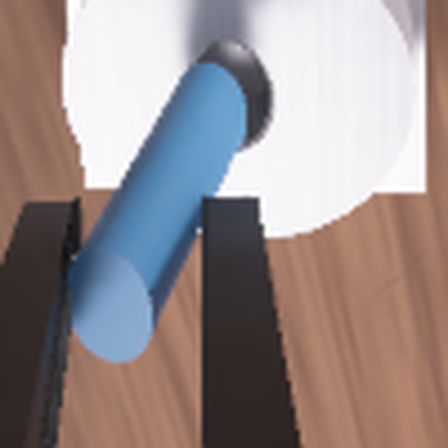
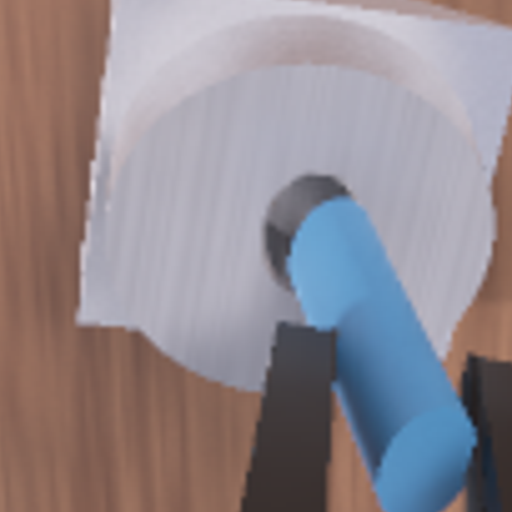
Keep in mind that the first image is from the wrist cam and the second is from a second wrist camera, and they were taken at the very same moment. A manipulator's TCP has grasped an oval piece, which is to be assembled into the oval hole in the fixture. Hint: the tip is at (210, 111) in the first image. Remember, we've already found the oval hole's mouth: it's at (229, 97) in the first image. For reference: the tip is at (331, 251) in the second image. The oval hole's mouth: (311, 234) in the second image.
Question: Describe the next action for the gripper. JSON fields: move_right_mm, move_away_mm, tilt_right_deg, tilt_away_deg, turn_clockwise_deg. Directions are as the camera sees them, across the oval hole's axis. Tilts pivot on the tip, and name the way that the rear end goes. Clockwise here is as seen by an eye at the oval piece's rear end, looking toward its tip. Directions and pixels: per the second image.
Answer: {"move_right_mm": -1.8, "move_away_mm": -0.5, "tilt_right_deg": -10, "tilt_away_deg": -3, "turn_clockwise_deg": -1}
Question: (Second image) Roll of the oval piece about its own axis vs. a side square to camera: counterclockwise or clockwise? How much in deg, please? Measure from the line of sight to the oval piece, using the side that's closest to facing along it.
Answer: Clockwise, 31°
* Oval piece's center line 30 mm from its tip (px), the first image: (122, 280)
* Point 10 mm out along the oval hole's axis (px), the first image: (220, 147)
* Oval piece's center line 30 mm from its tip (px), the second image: (414, 438)
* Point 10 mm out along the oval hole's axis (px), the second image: (317, 287)
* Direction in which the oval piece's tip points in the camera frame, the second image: [-0.29, -0.51, 0.81]
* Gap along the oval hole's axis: 3.0 mm
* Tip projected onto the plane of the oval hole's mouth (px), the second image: (329, 236)
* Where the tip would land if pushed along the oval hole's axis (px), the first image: (213, 97)
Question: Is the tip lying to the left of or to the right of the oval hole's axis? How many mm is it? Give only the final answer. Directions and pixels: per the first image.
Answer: Left, 1.8 mm
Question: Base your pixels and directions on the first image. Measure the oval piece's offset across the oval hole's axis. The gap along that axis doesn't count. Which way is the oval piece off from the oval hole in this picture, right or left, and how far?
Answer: Left, 1.8 mm
